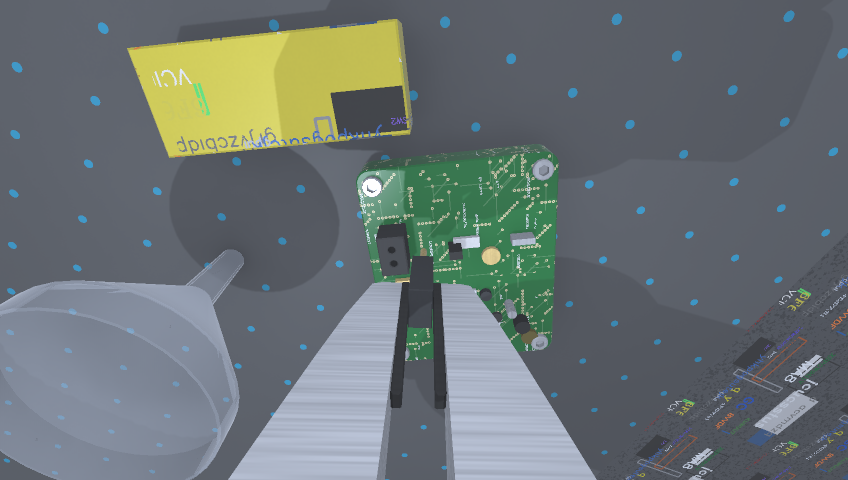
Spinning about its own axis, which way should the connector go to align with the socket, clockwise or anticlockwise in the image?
It should go anticlockwise.
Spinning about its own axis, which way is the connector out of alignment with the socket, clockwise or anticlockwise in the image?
It's out clockwise.
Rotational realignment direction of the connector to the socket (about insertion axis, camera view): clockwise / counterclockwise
counterclockwise
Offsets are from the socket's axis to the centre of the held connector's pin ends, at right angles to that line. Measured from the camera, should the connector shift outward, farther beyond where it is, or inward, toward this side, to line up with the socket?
Outward
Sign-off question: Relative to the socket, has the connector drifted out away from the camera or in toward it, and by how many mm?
In toward the camera, 2.7 mm
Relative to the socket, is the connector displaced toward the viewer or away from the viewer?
Toward the viewer
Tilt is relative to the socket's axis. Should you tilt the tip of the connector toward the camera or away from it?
toward
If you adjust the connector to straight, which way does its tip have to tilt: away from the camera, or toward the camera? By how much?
Toward the camera, 4 degrees
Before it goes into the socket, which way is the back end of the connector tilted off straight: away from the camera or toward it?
The back end is tilted 4° toward the camera.
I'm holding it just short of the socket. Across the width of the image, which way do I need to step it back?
To the left.
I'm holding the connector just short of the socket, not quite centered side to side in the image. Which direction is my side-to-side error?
Rightward.
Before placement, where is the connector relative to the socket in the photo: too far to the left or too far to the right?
It's too far to the right.
